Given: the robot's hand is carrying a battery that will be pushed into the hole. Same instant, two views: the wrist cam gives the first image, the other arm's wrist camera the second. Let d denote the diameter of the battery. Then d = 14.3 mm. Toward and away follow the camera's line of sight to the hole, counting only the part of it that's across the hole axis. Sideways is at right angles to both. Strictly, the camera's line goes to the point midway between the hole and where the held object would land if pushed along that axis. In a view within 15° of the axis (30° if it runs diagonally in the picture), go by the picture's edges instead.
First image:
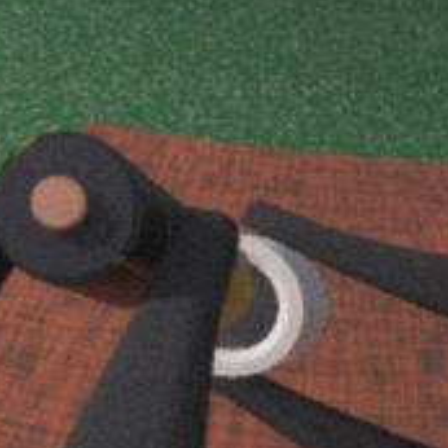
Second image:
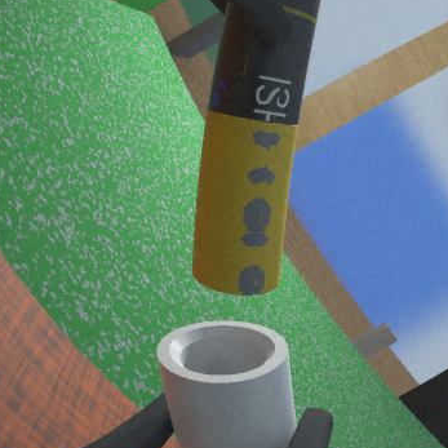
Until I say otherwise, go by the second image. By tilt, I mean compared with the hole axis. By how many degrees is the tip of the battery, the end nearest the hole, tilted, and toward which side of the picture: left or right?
7° to the left
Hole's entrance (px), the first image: (225, 304)
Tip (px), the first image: (202, 281)
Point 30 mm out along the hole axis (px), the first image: (154, 307)
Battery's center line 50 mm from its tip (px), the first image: (62, 205)
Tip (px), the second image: (235, 278)
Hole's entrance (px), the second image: (222, 347)
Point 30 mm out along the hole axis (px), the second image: (210, 170)
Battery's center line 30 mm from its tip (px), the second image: (257, 90)
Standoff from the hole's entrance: 12.8 mm
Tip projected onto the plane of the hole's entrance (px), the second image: (242, 348)
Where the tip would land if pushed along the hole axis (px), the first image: (228, 281)

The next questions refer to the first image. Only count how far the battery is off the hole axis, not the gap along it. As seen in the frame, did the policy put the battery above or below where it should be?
Above

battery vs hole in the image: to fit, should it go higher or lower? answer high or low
low
